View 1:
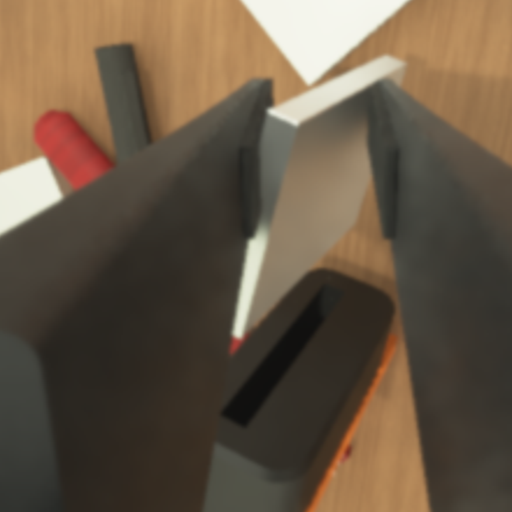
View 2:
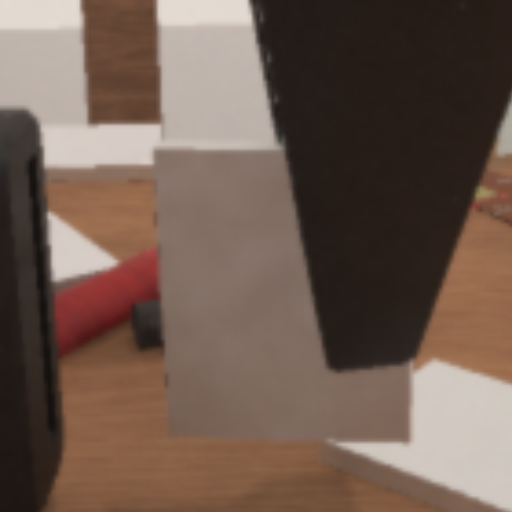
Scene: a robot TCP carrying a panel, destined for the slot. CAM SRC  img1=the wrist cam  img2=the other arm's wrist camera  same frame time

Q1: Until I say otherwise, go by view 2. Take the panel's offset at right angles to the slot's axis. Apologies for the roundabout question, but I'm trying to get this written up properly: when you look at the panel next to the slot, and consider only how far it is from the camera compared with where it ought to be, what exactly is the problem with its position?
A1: It's too far from the camera
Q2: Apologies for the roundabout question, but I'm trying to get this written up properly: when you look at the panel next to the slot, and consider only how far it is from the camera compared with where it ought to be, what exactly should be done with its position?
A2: Move it closer to the camera
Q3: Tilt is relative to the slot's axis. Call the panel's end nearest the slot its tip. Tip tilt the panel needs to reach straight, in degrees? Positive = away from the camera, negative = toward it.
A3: -4°
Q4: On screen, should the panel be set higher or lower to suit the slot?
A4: lower
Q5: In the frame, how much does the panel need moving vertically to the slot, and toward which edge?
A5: 2 mm, toward the bottom edge
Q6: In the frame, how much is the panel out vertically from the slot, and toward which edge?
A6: 2 mm, toward the top edge
